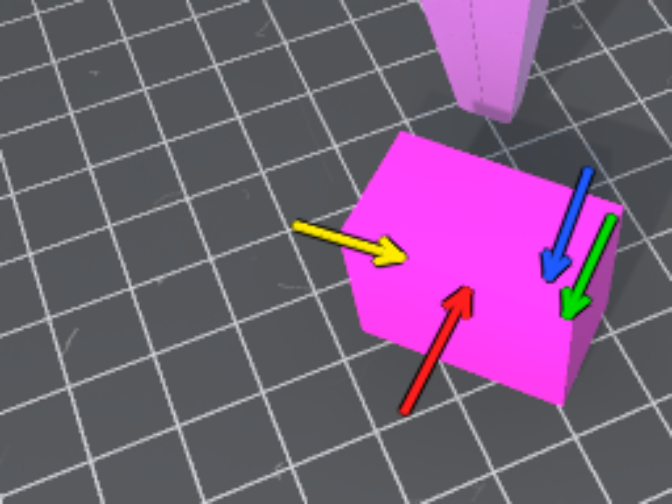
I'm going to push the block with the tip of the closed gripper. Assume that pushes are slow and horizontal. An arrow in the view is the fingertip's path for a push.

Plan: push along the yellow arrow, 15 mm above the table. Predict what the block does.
It slides along with almost no turn.
